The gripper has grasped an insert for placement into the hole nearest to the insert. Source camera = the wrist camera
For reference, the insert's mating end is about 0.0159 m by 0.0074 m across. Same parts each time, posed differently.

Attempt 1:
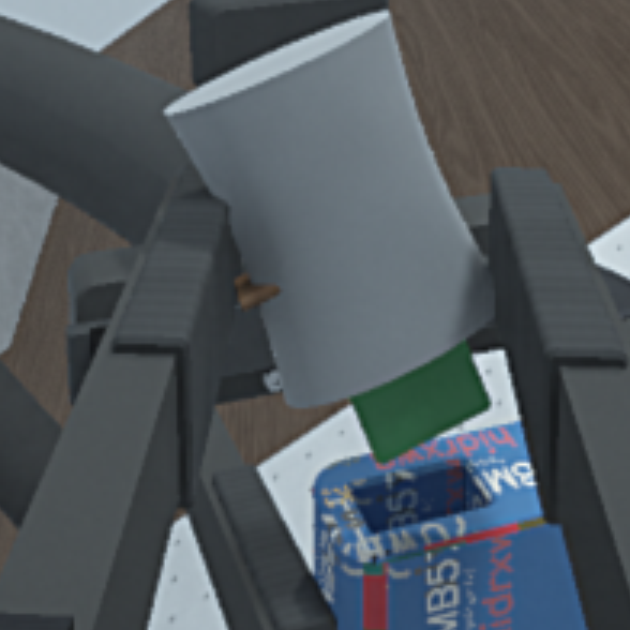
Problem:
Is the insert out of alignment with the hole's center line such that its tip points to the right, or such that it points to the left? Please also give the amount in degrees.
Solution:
22 degrees right
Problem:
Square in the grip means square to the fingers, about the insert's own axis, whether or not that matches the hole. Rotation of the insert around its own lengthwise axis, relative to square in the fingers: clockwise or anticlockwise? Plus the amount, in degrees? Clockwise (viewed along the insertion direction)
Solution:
13 degrees anticlockwise
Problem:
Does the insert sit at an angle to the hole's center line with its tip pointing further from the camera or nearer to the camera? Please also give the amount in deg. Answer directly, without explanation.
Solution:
1 degree nearer
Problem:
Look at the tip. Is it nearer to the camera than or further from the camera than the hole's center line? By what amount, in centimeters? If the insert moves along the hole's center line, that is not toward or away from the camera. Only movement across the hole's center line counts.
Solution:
0.2 cm nearer

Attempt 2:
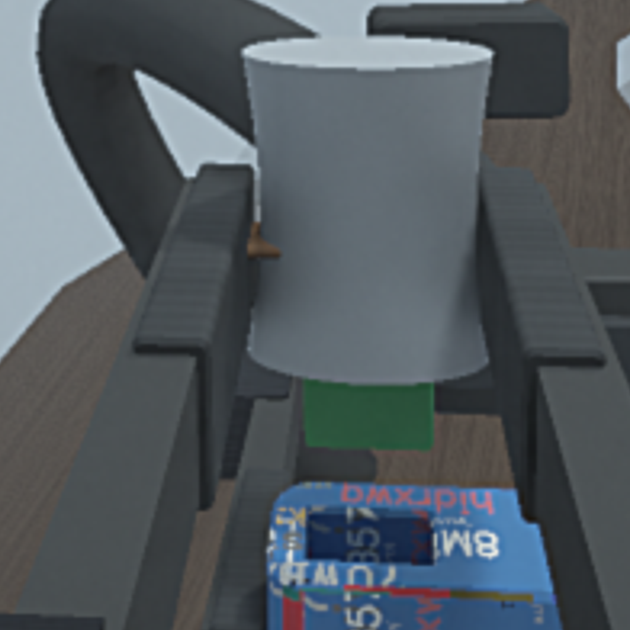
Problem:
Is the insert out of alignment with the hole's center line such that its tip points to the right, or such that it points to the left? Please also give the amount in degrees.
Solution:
0 degrees
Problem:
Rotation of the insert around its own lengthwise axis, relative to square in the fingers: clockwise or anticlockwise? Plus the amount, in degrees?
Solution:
0 degrees
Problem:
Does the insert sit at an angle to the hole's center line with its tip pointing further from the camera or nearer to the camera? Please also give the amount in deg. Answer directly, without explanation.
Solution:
0 degrees
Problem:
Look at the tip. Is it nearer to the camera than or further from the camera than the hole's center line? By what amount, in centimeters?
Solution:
0.0 cm
